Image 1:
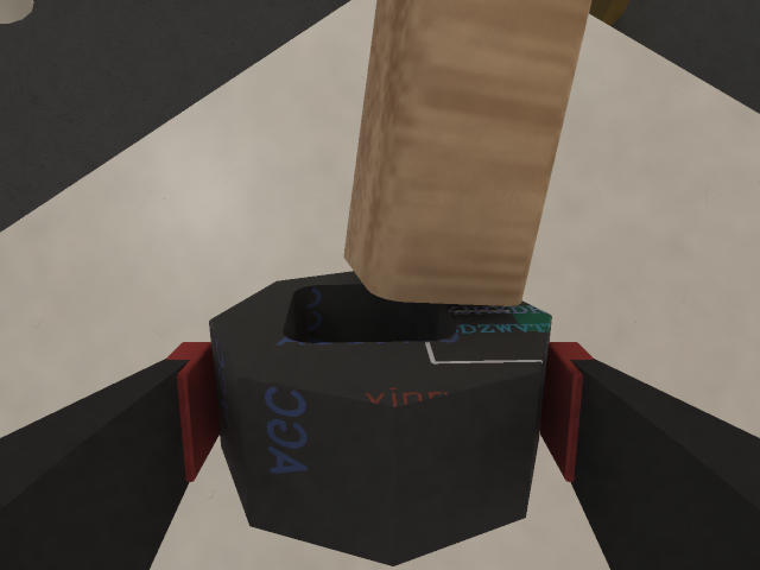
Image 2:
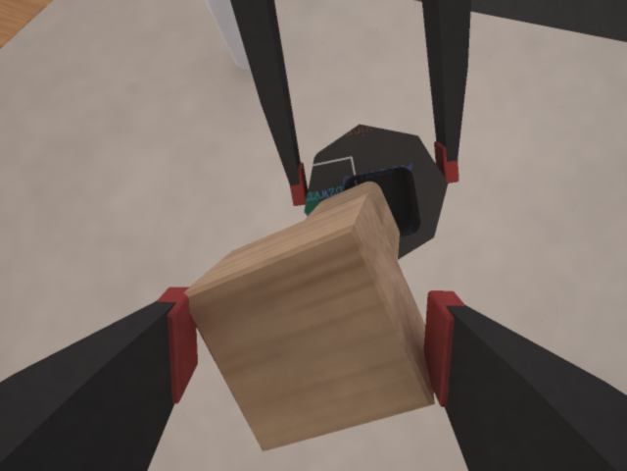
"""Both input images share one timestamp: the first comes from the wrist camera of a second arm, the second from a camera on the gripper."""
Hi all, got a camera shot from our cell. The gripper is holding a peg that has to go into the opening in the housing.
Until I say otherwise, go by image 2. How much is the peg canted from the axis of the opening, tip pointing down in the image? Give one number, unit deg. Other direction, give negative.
-2
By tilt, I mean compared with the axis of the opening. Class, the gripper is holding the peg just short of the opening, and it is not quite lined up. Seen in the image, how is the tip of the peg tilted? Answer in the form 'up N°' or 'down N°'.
up 2°
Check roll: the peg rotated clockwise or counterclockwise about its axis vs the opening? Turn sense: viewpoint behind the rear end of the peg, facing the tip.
Counterclockwise
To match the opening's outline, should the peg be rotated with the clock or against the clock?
with
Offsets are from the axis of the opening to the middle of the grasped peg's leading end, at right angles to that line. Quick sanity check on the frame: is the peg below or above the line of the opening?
Below
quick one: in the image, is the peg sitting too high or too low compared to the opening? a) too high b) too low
b
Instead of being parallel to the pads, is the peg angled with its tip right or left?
Right
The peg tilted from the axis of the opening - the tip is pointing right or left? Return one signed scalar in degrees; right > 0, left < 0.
8
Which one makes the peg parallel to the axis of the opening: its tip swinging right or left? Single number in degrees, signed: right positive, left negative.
-8
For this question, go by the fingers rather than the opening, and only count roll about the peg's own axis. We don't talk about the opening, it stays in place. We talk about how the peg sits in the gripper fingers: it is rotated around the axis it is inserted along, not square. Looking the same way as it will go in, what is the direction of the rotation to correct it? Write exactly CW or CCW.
CW
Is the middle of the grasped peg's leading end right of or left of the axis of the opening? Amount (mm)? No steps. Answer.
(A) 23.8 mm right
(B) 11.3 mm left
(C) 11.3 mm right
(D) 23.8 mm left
B
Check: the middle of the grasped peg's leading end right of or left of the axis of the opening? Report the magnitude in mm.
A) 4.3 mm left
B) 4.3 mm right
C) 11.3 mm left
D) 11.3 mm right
C
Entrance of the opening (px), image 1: (368, 309)
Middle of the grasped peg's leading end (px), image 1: (427, 276)
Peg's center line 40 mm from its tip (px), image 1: (463, 74)
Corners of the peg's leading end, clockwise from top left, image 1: (338, 251), (465, 259), (532, 307), (376, 300)
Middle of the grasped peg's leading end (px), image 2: (357, 222)
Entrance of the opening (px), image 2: (382, 205)
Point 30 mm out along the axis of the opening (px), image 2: (388, 219)
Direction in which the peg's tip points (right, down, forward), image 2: [0.19, -0.27, 0.94]
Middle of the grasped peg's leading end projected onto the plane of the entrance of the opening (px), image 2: (357, 220)
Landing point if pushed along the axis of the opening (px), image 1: (427, 301)
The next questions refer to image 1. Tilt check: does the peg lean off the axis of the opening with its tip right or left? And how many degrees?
Left, 8 degrees
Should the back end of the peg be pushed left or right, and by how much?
Left, 8°
